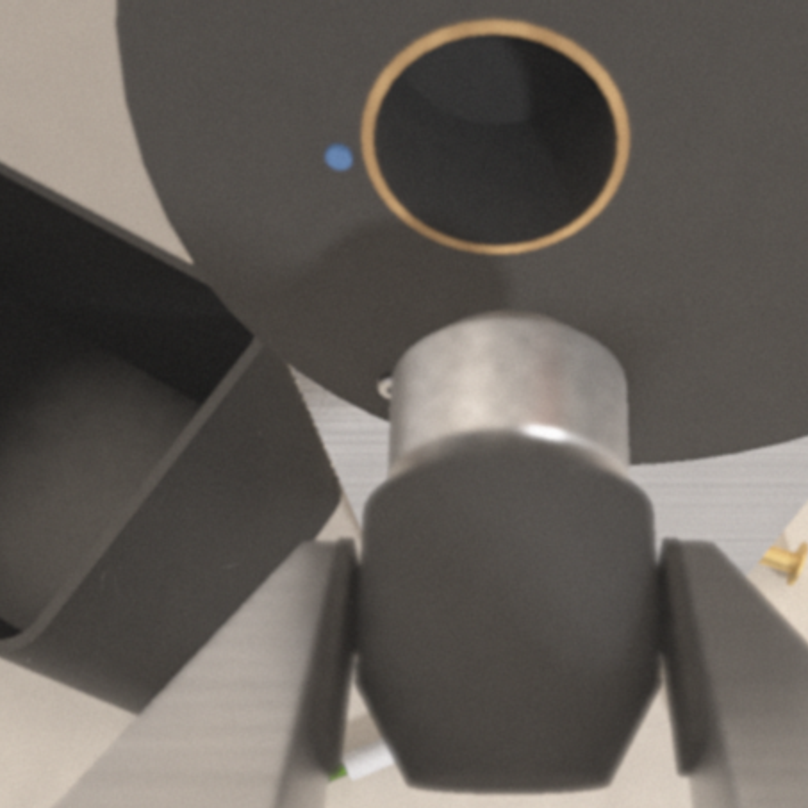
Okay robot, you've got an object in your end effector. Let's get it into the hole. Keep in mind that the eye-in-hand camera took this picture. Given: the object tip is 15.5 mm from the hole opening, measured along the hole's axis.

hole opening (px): (495, 155)
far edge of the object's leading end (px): (507, 409)
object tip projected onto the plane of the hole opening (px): (508, 207)
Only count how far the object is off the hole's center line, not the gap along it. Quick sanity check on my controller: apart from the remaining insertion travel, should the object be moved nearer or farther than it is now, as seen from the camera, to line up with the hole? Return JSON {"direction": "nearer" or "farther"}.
{"direction": "nearer"}
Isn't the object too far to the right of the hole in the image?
Yes
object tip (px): (508, 364)
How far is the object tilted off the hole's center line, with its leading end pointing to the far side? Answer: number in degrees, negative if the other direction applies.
0
